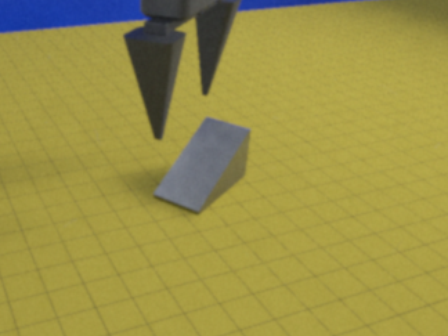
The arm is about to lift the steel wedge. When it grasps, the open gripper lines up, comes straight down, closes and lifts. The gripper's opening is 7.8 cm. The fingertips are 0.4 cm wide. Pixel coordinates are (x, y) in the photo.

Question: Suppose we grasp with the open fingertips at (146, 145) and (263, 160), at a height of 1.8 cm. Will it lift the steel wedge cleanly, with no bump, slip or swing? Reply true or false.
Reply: true
